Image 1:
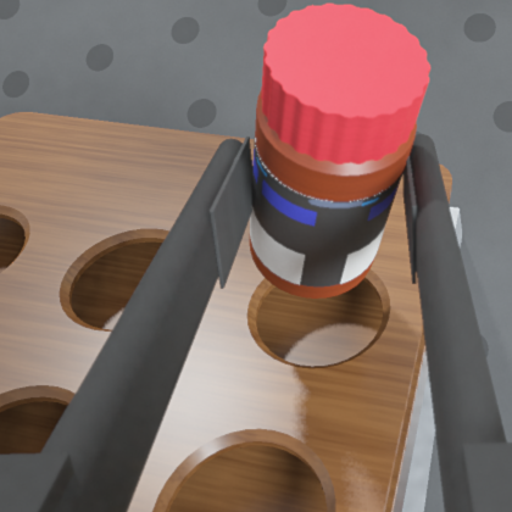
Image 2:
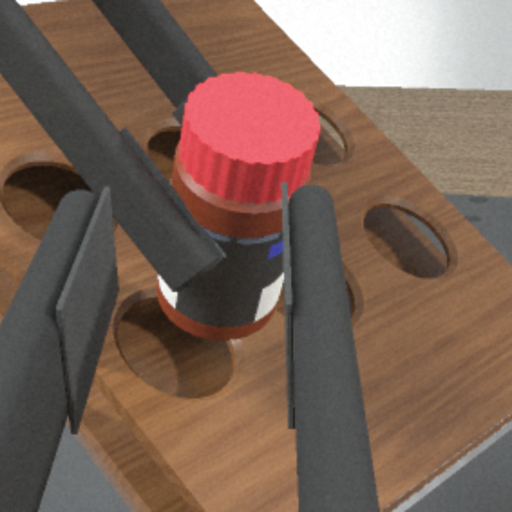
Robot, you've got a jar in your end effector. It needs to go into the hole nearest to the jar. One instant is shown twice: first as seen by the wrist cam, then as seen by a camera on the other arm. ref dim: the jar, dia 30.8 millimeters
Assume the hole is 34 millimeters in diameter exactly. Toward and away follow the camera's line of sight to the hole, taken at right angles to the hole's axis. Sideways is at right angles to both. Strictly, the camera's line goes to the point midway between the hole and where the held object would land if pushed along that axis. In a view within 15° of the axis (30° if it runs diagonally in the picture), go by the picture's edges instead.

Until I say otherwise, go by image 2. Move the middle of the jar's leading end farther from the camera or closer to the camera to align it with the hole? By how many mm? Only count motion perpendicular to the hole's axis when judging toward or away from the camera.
0.3 mm farther
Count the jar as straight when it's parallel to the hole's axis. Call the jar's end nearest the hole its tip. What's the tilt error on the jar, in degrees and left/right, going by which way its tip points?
13° right
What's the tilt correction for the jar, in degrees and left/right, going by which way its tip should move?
13° left
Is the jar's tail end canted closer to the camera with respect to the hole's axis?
yes
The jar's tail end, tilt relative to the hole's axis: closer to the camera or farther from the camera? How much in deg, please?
9° closer
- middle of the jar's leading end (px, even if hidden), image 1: (312,246)
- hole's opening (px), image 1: (319,307)
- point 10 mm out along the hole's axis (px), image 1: (316,281)
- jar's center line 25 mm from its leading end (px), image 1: (324,184)
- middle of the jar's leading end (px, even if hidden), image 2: (216,297)
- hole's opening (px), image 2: (180,341)
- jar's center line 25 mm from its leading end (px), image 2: (229,231)
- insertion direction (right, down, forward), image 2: [-0.43, 0.64, 0.64]
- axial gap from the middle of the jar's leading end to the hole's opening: 21.2 mm
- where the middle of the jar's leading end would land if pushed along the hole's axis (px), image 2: (185,345)
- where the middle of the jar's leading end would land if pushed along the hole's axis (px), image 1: (319,301)
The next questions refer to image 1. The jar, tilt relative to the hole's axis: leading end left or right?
left
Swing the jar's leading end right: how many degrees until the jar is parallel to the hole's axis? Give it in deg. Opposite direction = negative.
9
